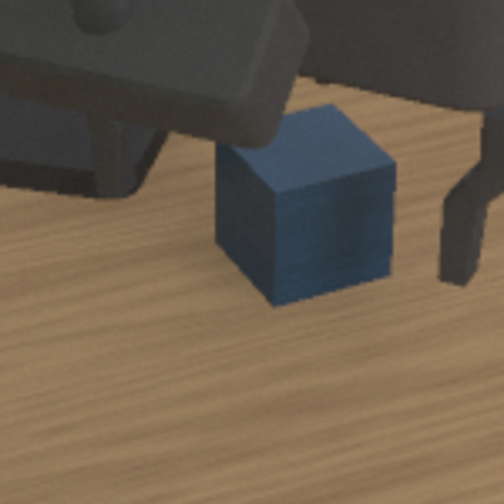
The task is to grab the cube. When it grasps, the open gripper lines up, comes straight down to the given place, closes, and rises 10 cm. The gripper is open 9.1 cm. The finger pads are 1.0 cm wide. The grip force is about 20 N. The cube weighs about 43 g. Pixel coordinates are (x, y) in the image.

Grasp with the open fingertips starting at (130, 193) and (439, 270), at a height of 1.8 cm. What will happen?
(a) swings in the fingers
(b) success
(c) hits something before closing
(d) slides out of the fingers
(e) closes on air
d
